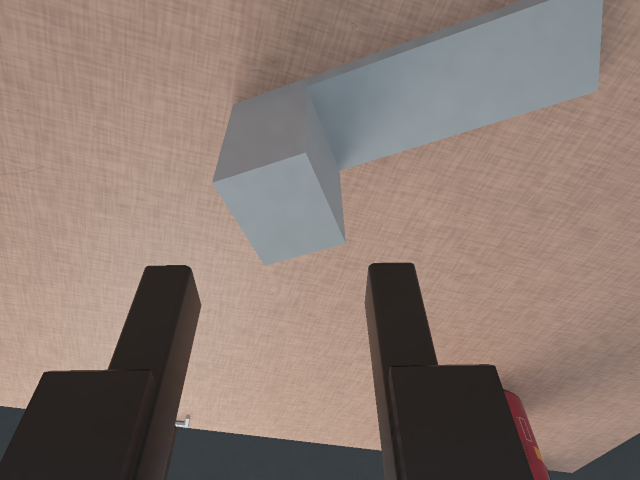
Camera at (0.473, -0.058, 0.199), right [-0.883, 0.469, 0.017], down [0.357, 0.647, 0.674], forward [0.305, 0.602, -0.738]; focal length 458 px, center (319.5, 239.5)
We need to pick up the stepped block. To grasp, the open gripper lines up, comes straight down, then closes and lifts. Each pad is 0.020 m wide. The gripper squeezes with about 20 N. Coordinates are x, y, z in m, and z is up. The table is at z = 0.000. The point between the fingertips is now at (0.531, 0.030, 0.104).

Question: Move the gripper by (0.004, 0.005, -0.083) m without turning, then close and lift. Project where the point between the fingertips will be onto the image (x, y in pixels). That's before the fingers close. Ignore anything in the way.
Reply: (287, 156)

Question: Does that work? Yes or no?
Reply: Yes

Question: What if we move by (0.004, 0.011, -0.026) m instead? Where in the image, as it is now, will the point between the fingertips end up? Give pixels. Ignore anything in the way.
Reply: (290, 254)

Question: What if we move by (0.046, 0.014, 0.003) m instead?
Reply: (190, 356)

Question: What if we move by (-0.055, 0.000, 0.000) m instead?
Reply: (455, 218)

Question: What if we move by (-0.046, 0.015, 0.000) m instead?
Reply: (441, 263)

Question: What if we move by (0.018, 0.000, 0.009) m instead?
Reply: (230, 327)

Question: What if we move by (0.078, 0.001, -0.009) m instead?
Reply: (107, 337)

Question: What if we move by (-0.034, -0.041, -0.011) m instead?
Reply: (317, 111)

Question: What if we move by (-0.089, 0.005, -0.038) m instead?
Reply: (537, 113)
